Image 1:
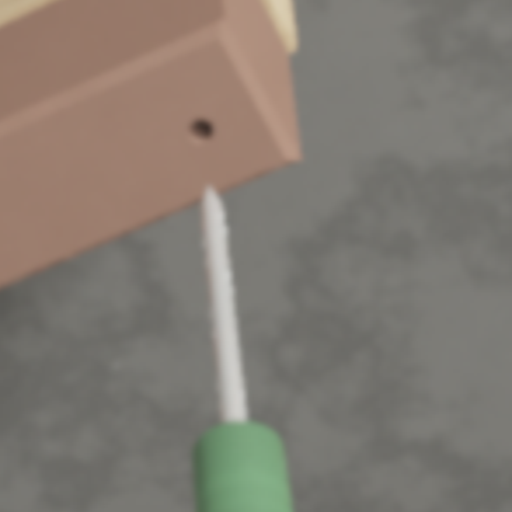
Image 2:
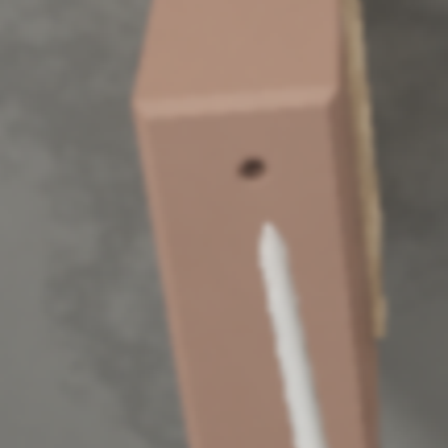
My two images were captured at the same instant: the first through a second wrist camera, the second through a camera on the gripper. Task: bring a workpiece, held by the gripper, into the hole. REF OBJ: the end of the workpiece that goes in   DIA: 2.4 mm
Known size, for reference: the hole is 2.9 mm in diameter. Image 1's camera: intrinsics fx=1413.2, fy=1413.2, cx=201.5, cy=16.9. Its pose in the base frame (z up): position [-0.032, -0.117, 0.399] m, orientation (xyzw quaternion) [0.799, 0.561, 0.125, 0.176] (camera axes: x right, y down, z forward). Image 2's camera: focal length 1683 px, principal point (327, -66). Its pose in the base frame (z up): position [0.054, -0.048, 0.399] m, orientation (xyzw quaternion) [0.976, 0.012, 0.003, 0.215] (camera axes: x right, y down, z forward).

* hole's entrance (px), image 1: (201, 130)
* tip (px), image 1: (208, 187)
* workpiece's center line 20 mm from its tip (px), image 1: (221, 309)
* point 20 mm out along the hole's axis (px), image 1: (201, 221)
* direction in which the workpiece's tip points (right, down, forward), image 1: [-0.06, -0.53, 0.84]
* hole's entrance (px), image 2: (253, 171)
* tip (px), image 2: (268, 225)
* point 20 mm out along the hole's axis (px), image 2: (244, 286)
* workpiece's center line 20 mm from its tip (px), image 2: (293, 350)
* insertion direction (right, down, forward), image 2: [0.00, -0.42, 0.91]
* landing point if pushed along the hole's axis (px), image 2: (271, 170)
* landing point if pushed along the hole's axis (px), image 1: (208, 143)
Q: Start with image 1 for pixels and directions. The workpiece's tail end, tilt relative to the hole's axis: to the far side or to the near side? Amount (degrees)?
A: 7 degrees to the far side
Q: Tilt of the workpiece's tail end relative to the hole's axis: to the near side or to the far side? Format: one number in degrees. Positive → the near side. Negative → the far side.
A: -7
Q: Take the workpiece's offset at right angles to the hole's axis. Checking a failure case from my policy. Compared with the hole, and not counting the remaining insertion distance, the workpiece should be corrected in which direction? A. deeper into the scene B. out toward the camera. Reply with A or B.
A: B
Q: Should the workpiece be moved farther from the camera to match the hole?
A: No
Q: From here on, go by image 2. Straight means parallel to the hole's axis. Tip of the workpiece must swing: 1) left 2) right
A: 2
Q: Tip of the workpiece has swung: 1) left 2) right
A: 1
